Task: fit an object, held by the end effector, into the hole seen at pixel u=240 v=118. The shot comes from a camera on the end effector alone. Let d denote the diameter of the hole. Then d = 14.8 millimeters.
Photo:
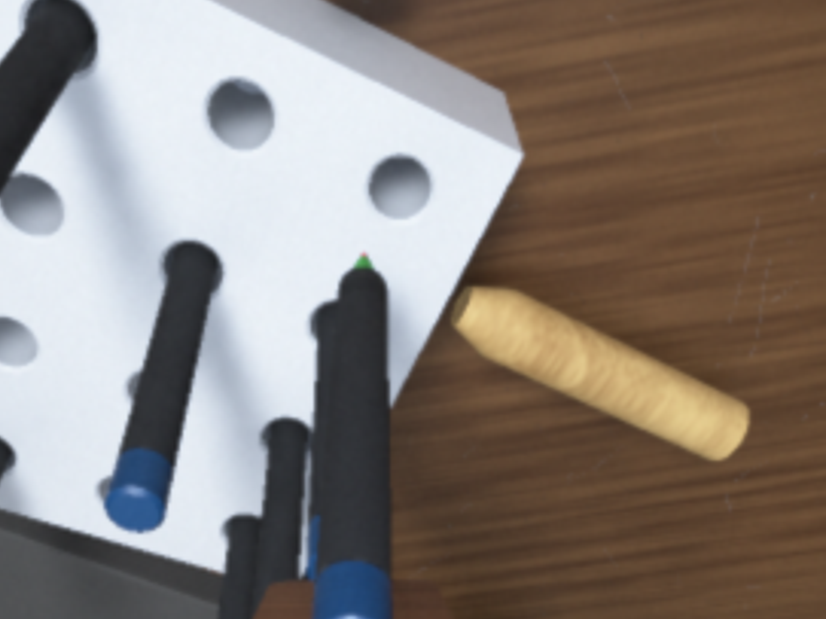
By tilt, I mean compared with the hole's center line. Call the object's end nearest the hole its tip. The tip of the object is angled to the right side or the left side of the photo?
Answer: It is angled to the right side.

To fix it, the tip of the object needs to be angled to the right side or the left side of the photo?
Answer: It needs to be angled to the left side.

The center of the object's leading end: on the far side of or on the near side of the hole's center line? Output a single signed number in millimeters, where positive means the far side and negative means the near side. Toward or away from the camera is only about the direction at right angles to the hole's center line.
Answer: 21.3

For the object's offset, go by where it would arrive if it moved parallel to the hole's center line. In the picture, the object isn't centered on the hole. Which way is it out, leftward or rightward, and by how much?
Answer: Rightward, 30.3 mm

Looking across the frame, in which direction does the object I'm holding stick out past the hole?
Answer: To the right.

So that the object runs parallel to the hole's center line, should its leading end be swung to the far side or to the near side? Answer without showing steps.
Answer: Near side

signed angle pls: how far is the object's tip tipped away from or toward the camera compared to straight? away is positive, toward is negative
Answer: +4°
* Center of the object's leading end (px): (364, 254)
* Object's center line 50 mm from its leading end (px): (360, 355)
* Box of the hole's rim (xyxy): [207, 81, 274, 153]
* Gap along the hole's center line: 12.0 mm
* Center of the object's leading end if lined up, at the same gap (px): (236, 138)
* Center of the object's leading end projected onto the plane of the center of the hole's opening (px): (363, 231)
